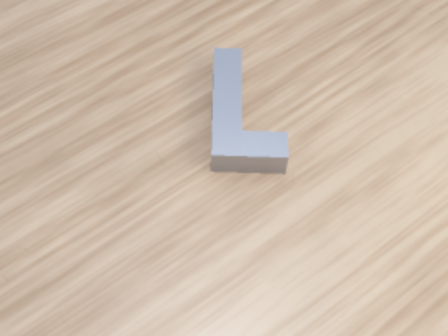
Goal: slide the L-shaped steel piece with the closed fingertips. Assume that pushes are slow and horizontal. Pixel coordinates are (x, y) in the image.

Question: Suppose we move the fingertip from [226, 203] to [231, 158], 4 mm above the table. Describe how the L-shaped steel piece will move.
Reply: It slides along with almost no turn.

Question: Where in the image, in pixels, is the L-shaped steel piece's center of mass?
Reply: [235, 118]

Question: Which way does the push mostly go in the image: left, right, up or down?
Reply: up
